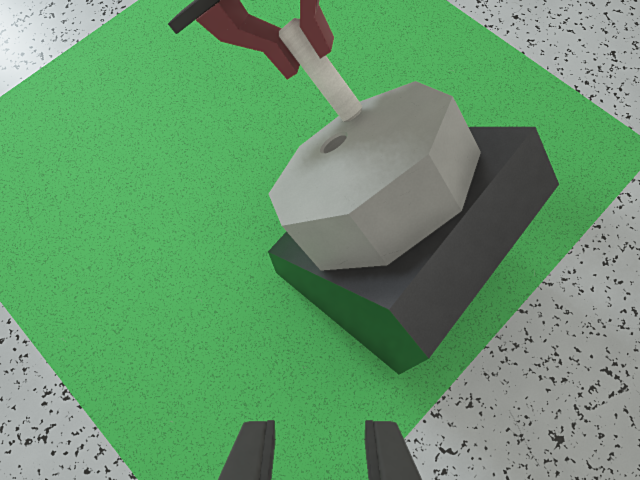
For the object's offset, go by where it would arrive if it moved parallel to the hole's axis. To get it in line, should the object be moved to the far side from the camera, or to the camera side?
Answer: To the camera side, 11 mm.

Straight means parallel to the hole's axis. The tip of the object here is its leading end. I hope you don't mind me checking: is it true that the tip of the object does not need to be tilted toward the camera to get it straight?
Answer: Yes

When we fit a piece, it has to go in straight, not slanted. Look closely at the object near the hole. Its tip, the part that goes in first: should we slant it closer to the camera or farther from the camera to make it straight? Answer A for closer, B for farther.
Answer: B

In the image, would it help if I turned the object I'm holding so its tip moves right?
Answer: No

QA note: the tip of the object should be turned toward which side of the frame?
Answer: Left

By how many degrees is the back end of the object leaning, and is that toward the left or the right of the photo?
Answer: 3°, toward the left.

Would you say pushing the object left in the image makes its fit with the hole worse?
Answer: No
